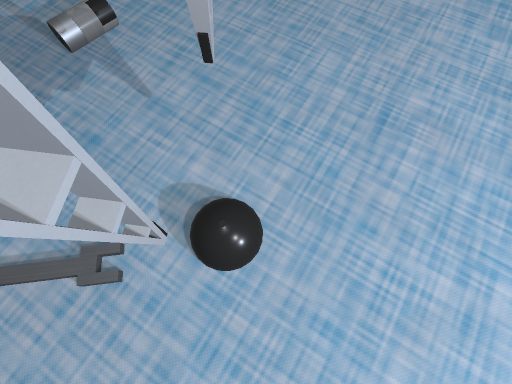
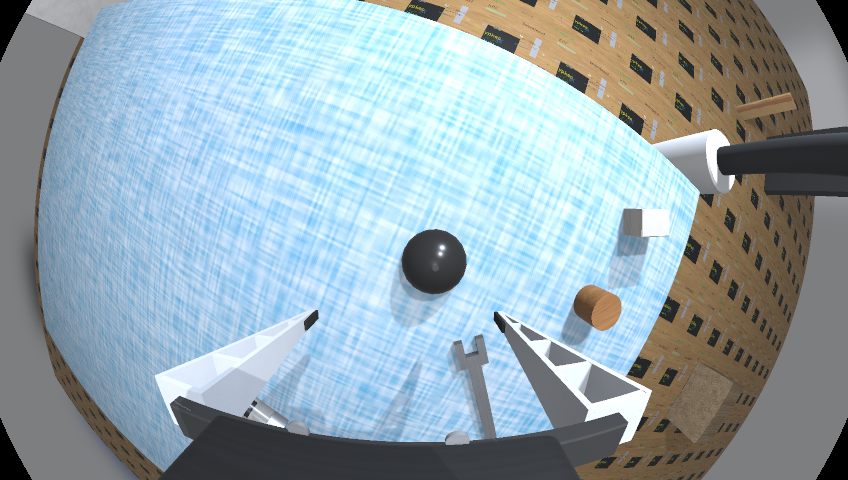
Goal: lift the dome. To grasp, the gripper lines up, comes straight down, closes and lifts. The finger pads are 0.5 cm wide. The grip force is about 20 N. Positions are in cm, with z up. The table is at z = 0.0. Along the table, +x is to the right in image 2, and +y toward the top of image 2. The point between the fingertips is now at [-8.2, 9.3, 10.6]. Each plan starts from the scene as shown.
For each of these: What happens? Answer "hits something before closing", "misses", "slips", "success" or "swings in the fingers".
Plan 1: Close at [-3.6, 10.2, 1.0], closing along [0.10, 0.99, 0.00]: slips
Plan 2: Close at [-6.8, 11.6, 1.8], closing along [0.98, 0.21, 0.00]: slips
